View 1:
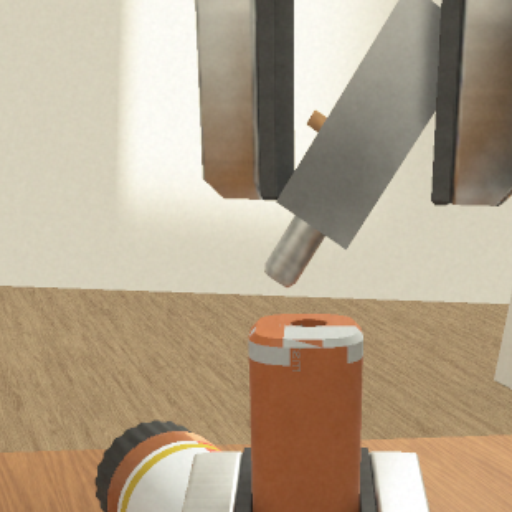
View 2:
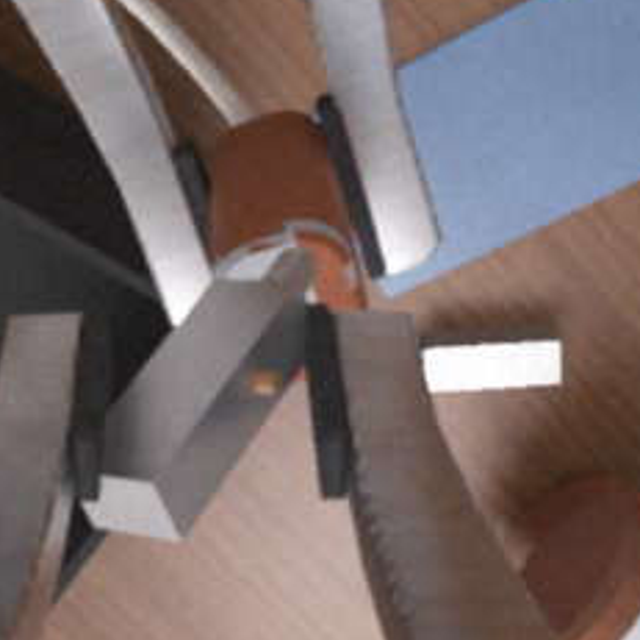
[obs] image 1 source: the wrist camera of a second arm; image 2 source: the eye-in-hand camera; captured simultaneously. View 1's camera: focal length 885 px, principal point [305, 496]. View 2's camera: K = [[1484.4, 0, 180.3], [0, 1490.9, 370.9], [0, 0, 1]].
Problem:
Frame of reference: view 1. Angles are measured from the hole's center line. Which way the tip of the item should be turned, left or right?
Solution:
It should be turned to the right.

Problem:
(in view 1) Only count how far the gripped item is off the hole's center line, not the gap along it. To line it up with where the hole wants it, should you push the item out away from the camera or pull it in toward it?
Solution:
Push out

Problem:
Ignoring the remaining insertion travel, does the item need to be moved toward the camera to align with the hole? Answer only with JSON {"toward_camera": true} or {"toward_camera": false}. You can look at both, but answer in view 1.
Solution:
{"toward_camera": false}

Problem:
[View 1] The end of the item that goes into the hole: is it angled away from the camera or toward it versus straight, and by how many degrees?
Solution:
Toward the camera, 5°

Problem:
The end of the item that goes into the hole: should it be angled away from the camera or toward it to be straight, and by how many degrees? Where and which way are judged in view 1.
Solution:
Away from the camera, 5°

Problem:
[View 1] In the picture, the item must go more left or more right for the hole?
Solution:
More right
